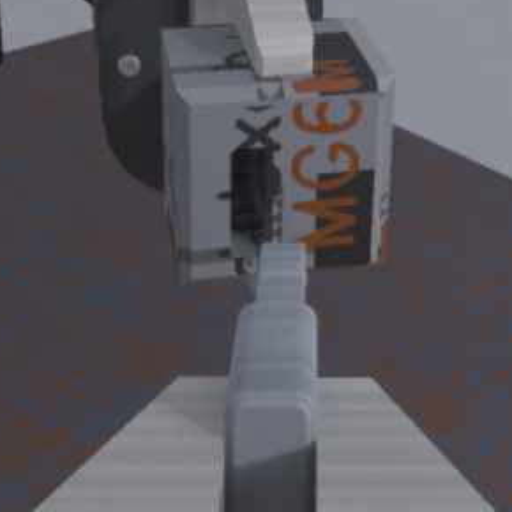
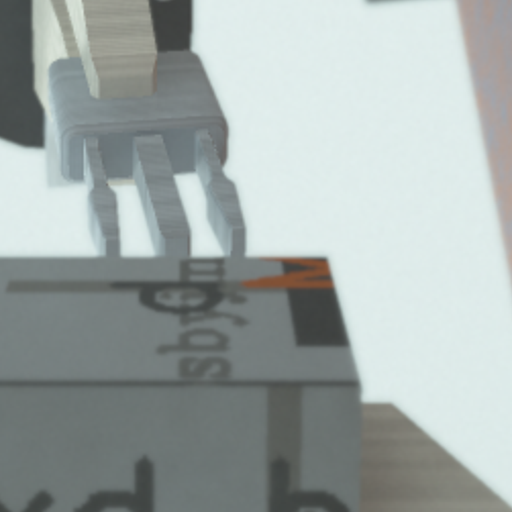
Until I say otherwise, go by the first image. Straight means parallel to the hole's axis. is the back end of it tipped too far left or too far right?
left
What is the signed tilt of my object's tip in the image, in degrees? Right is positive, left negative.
9°
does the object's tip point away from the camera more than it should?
yes
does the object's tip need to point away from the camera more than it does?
no
